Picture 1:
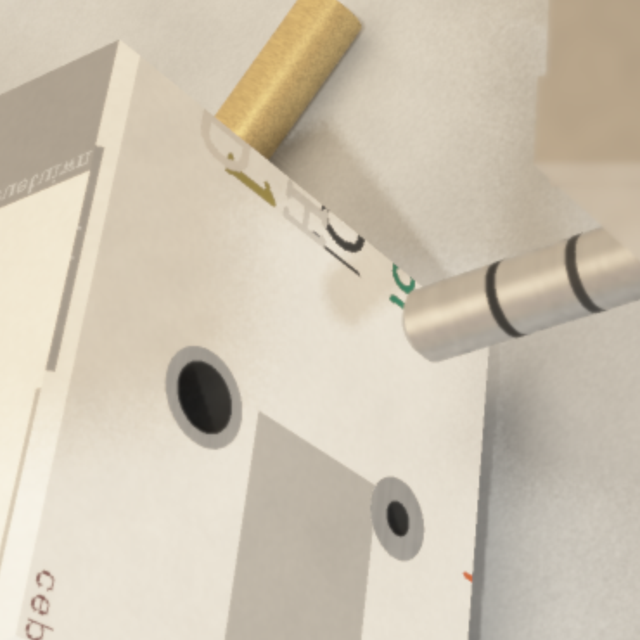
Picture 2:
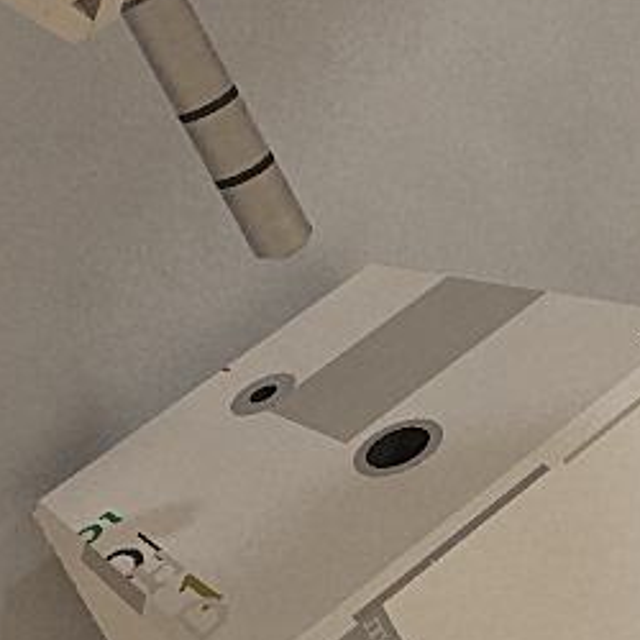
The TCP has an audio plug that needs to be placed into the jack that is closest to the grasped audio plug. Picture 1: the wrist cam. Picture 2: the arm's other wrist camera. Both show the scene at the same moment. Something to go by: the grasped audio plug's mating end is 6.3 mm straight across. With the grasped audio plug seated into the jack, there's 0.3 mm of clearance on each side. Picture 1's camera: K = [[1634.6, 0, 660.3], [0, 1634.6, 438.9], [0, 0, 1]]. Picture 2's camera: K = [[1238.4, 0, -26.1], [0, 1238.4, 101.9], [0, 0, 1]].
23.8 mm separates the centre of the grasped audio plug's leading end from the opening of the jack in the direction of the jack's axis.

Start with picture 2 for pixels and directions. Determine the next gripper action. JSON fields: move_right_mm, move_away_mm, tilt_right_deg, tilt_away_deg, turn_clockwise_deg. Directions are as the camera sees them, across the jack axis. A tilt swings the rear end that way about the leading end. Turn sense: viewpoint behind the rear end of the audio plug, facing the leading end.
{"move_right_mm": 0.1, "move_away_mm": 0.0, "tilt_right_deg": 0, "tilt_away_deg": 0, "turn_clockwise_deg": 0}
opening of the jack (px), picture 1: [204, 397]
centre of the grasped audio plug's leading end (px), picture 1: [418, 328]
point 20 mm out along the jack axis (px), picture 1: [381, 340]
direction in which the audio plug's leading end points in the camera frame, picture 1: [-0.87, 0.23, 0.44]
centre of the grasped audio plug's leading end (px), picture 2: [287, 249]
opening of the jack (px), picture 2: [397, 447]
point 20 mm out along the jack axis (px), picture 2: [306, 281]
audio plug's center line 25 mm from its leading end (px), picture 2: [168, 32]
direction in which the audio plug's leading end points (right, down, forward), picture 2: [0.49, 0.86, 0.10]
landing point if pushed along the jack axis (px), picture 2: [396, 447]
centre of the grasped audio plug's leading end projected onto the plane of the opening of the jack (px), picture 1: [205, 397]
